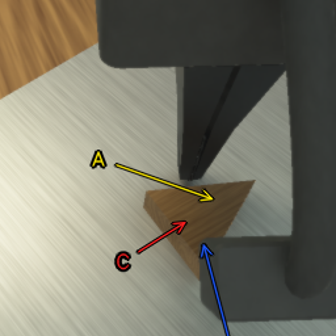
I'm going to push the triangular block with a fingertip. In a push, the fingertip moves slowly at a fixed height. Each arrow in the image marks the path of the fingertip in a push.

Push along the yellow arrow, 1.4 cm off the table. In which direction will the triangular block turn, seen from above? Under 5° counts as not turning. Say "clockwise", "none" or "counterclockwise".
clockwise
